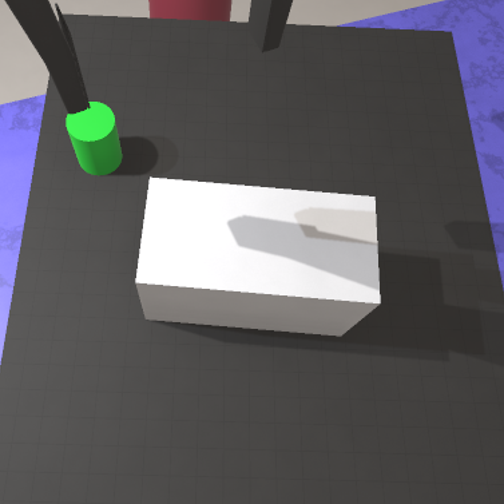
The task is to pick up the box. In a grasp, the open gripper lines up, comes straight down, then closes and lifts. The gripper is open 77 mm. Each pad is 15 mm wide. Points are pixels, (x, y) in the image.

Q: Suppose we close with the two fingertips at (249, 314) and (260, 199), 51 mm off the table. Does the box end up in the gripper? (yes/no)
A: yes
